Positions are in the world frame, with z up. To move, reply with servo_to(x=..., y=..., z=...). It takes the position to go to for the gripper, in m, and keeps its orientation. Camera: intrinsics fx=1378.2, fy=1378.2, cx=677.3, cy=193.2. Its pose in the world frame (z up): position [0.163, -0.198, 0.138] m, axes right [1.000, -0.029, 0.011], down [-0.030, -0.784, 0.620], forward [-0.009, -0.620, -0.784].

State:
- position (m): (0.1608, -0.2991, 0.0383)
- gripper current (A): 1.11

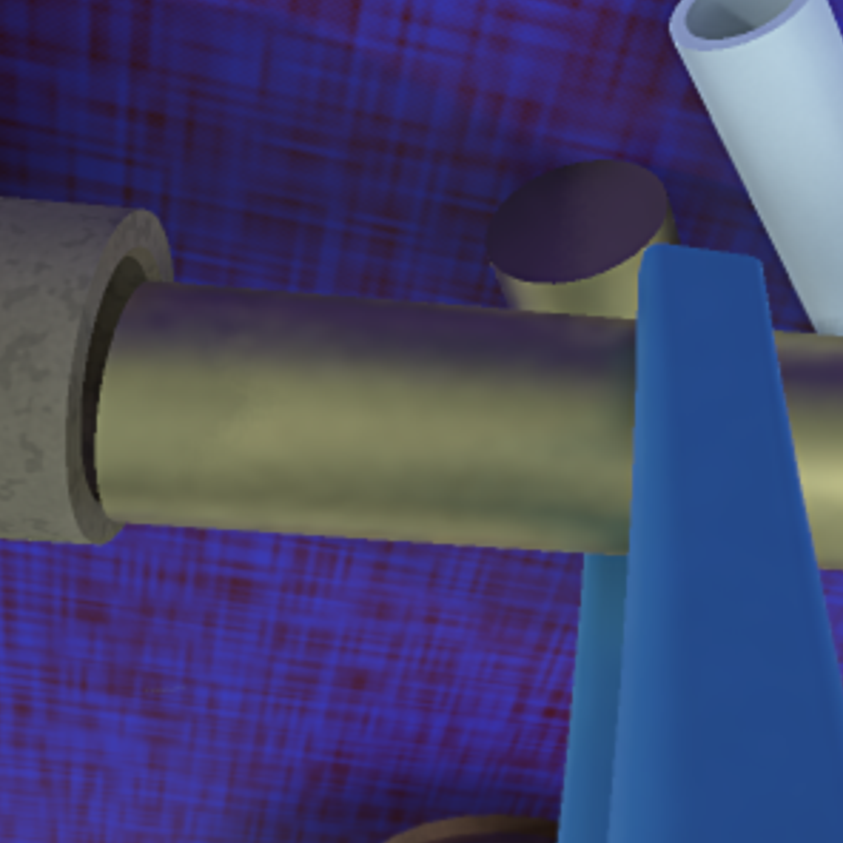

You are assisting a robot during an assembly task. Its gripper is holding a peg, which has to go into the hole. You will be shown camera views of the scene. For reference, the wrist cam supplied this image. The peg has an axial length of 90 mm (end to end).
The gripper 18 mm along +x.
servo_to(x=0.1788, y=-0.2991, z=0.0383)
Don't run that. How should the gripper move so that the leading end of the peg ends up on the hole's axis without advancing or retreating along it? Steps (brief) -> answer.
Now at (0.1608, -0.2991, 0.0383)
Move by (-0.0002, -0.0012, -0.0042)
x: 0.1608 - 0.0002 = 0.1606
y: -0.2991 - 0.0012 = -0.3003
z: 0.0383 - 0.0042 = 0.0341
Final answer: servo_to(x=0.1606, y=-0.3003, z=0.0341)
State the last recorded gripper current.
1.11 A
